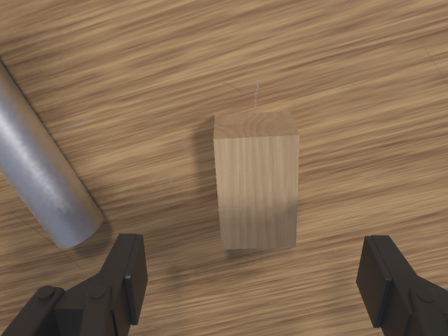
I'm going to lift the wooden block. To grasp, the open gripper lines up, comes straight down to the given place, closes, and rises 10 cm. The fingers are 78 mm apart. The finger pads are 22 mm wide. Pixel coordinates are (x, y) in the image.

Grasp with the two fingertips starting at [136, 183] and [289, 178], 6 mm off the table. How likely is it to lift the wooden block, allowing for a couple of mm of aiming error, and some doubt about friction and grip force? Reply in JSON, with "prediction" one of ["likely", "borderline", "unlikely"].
{"prediction": "borderline"}
